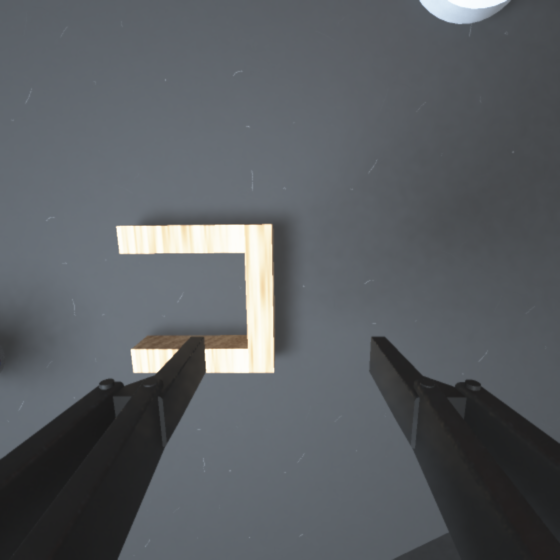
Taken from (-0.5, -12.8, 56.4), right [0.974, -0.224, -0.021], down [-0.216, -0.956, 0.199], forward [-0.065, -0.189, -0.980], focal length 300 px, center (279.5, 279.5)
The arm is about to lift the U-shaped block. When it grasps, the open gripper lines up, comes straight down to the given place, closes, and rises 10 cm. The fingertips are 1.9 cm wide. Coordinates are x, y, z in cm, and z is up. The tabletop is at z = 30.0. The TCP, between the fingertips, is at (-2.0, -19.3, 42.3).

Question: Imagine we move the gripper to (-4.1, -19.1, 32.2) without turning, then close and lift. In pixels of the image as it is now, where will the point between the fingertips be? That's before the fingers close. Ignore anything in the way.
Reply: (260, 303)

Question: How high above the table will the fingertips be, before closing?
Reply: 2.2 cm

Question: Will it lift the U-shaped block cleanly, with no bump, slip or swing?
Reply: Yes.
